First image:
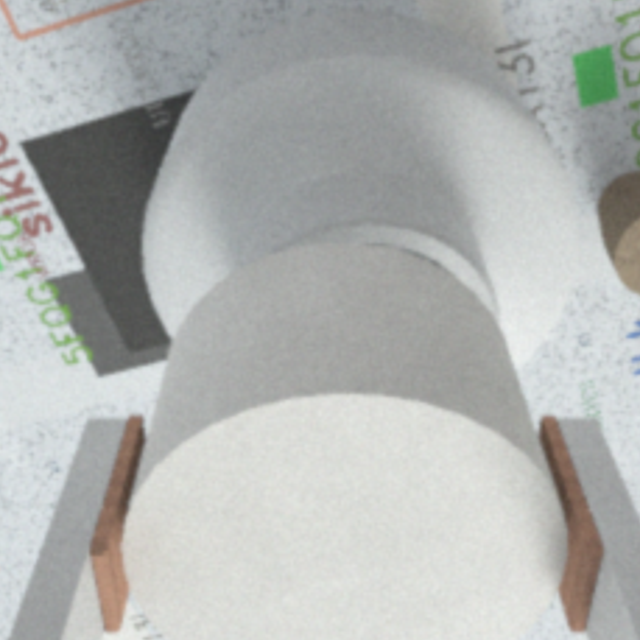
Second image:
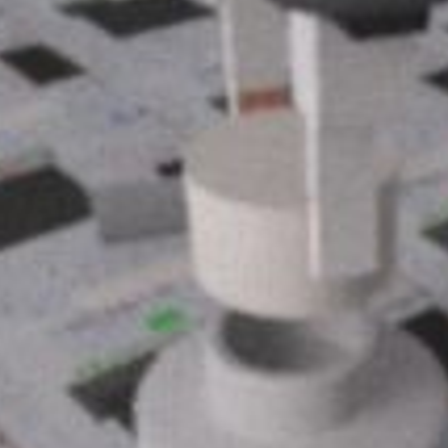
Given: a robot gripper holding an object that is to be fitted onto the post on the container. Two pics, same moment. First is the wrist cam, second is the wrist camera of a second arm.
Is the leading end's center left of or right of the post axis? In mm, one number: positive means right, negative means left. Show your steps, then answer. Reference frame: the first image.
Leading end at (338,389), post at (367,337)
Gap along the axis ≈ 18.0 mm
Pushed straight on, it lands at (336,319)
Its miss has a component of 29.4 px left
Scale that way ≈ 5.66 px/mm
Offset = 29.4 / 5.66 = 5.2 mm
So: -5.2
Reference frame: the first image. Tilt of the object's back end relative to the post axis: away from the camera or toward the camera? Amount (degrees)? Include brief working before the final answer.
Leading end at (338,389)
30 mm back along its center line: (344,556)
If it were straight, that would be at (344,556)
The difference has a component of 0.0 px toward the camera
At about 5.57 px/mm, that's 0.0 / 5.57 = 0.0 mm
Its back end leans asin(0.0 / 30) = 0° that way
So: 0 degrees
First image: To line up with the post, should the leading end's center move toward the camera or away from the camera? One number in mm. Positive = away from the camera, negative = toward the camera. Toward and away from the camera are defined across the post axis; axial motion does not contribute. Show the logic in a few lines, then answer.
The first image: leading end at (338,389), post at (367,337)
The second image: leading end at (296,259), post at (292,328)
Let g be the gap along the axis, d the offset away from the first image's camera, and s the offset to the right in the first image
s ≈ -5.2 mm
In the first image it looks 7.7 mm out along the axis: 0.61 g + 0.79 d + 0.02 s = 7.7
In the second image it looks 18.3 mm out along the axis: 0.8 g - 0.22 d - 0.55 s = 18.3
Solving: g = 18.2 mm, d = -4.1 mm
So: +4.1
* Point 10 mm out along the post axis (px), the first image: (370,374)
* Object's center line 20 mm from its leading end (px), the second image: (293,193)
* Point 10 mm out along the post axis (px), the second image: (290,298)
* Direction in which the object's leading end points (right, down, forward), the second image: [-0.04, 0.80, 0.60]
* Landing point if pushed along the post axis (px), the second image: (298,314)
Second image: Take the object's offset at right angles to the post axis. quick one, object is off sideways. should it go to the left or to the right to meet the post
to the left
